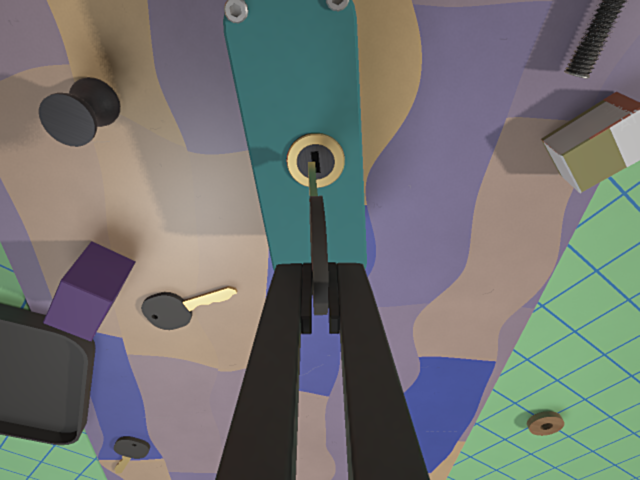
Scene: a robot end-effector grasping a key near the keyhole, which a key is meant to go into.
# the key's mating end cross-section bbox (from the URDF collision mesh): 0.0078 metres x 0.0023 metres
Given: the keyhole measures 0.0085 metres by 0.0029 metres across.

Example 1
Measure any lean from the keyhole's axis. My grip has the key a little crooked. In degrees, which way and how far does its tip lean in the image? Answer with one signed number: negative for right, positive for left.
3°
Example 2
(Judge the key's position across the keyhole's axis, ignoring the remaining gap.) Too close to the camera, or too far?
Too close.
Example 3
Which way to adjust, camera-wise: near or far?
Far.
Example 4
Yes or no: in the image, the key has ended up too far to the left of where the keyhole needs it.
Yes
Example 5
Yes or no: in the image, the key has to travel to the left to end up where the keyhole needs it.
No
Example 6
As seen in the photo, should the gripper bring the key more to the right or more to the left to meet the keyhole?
It should bring it more to the right.
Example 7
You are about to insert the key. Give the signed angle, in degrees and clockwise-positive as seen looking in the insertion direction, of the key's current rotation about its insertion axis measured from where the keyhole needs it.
+5°
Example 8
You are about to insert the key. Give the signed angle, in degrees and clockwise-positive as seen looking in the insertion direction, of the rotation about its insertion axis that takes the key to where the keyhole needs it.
-5°
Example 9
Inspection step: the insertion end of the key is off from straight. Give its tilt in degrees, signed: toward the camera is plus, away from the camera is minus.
2°
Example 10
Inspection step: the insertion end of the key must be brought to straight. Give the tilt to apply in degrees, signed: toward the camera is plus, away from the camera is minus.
-2°
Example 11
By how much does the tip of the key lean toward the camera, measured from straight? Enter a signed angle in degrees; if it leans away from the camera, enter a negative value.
2°
